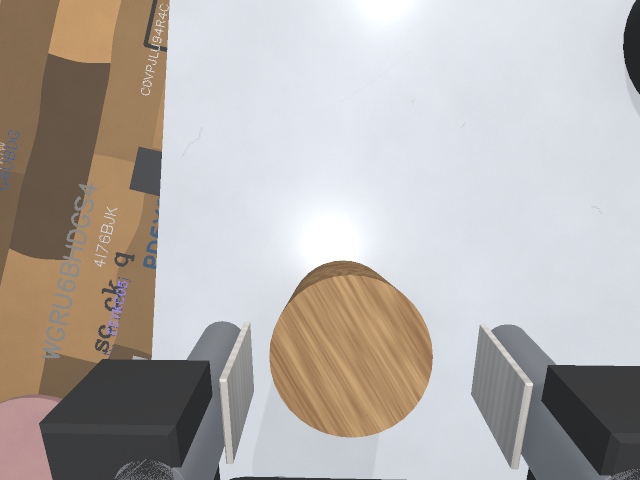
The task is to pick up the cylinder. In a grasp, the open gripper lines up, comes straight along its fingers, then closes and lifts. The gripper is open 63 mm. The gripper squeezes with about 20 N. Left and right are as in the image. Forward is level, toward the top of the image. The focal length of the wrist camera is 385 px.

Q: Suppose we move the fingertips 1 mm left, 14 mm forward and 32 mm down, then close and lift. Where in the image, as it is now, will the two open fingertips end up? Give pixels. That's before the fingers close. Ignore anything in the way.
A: (266, 292) and (438, 294)

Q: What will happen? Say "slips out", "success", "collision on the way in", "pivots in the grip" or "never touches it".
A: success

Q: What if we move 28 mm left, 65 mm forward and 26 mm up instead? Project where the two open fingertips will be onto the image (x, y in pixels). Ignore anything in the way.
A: (102, 99) and (392, 98)

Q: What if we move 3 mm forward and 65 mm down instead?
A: (280, 304) and (419, 306)

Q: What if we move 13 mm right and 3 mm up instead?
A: (295, 361) and (525, 364)
